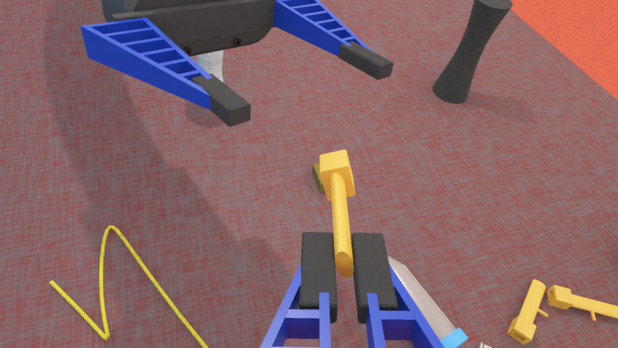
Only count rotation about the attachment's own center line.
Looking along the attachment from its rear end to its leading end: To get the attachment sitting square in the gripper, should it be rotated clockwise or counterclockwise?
clockwise
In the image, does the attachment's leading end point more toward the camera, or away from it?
away
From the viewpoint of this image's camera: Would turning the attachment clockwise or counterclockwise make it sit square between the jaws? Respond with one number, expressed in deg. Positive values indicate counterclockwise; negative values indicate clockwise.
-15
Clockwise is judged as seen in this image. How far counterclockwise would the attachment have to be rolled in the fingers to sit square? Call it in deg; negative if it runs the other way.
-15
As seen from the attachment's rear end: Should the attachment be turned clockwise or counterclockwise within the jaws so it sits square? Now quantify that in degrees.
15° clockwise
